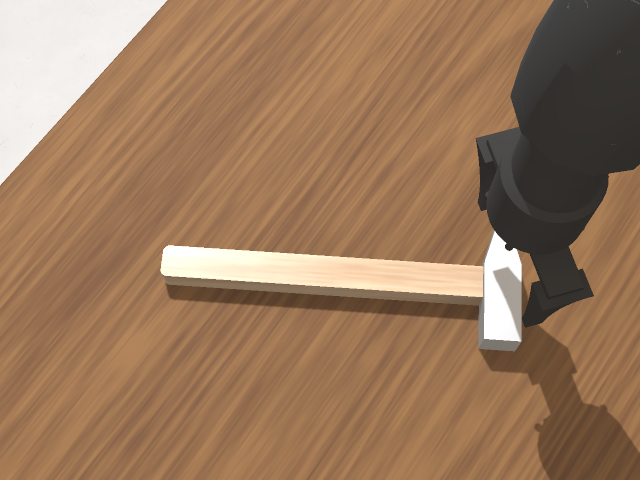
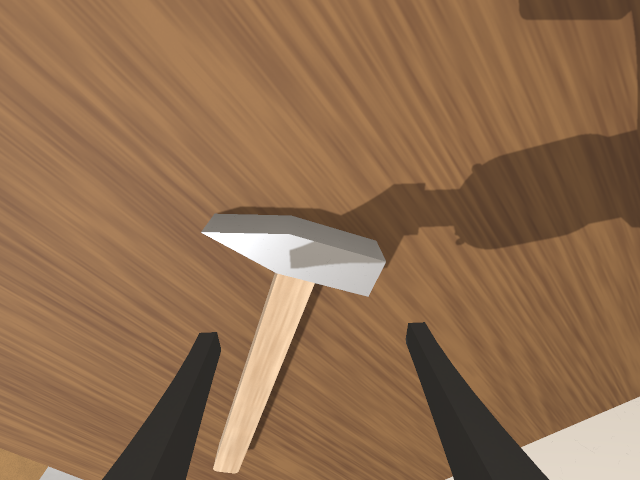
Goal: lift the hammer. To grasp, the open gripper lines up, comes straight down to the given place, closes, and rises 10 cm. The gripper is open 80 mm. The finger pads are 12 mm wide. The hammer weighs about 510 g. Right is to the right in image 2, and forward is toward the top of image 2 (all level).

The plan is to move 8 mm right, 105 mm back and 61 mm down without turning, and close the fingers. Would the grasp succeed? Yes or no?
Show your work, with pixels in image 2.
Open fingertips: (270, 379) and (374, 374)
Their height above the table: 17 mm
Way in: a finger hits the hammer at (264, 386).
Answer: No
